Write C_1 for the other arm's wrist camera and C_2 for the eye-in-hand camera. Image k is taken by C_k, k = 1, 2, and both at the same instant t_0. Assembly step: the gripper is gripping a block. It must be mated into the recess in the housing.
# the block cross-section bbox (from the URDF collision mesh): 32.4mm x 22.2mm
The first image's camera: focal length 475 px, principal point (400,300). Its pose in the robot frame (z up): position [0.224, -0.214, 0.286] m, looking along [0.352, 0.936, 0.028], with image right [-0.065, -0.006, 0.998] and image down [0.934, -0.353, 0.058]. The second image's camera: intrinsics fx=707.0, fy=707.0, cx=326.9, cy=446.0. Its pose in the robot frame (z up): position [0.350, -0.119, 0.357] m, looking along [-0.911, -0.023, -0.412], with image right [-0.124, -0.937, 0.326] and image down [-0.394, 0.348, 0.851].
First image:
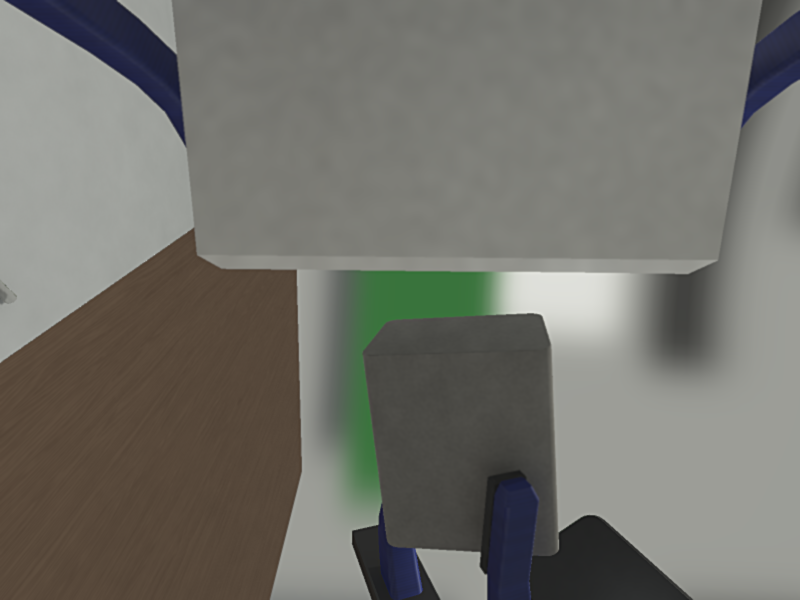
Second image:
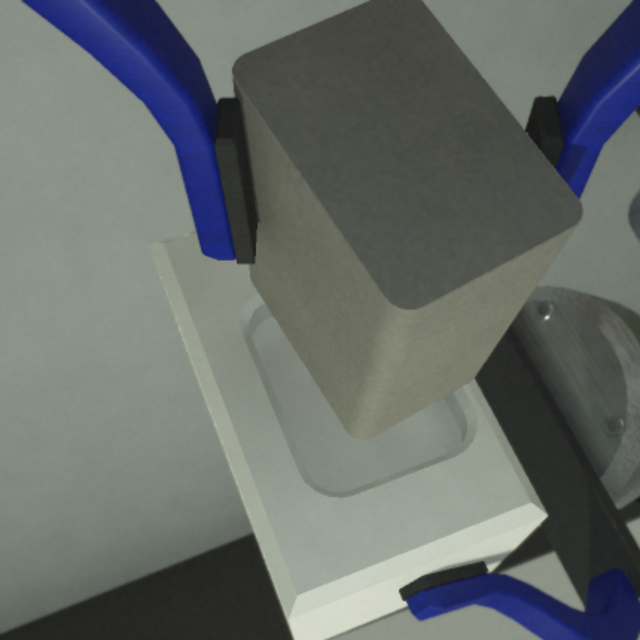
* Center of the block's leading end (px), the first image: (457,332)
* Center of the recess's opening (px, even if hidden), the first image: (459,254)
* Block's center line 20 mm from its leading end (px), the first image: (465,428)
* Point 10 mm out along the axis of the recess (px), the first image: (457,307)
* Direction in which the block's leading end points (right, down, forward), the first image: [-0.11, -0.97, -0.22]
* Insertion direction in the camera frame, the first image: [0.00, -0.97, -0.24]
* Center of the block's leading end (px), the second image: (362,321)
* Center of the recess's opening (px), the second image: (355,369)
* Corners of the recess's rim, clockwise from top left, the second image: (239,306), (386,257), (480,438), (319,499)
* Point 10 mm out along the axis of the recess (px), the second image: (357,338)
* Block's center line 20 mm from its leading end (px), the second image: (379,247)
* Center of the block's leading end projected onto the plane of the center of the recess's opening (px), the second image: (357,369)
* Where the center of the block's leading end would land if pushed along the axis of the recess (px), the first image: (460,254)
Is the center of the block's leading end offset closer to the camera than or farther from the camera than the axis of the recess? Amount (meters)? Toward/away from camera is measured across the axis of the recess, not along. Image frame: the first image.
0.000 m
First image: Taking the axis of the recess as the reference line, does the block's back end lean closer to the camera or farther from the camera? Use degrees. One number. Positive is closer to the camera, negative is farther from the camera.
0
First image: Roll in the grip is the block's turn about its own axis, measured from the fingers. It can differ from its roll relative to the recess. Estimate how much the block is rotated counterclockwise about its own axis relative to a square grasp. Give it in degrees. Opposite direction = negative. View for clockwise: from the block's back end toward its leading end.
31
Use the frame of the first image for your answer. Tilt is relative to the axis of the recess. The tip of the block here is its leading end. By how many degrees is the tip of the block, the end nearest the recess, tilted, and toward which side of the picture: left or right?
6° to the left
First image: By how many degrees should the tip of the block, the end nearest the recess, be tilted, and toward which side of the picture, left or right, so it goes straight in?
6° to the right
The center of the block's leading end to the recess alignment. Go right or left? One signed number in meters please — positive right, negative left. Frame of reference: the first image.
0.000
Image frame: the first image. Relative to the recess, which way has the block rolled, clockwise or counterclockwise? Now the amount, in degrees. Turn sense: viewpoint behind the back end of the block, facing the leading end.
10° counterclockwise
